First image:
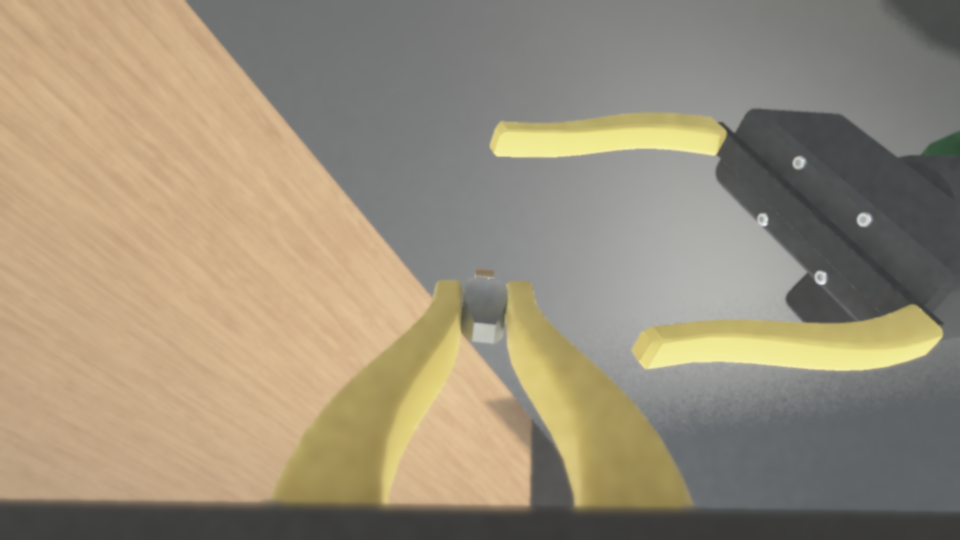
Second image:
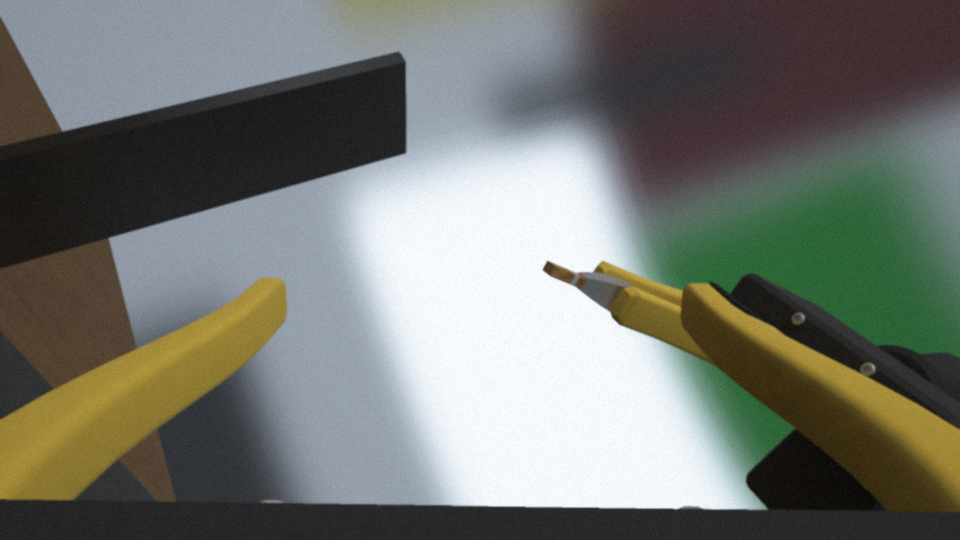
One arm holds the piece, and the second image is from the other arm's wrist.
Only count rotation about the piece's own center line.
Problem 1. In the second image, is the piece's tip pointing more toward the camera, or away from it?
Toward
